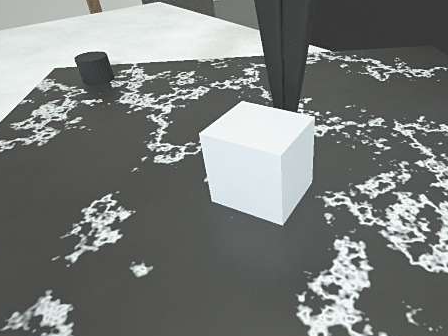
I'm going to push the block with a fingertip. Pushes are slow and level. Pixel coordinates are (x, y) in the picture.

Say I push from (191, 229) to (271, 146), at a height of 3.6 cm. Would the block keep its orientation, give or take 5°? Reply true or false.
false
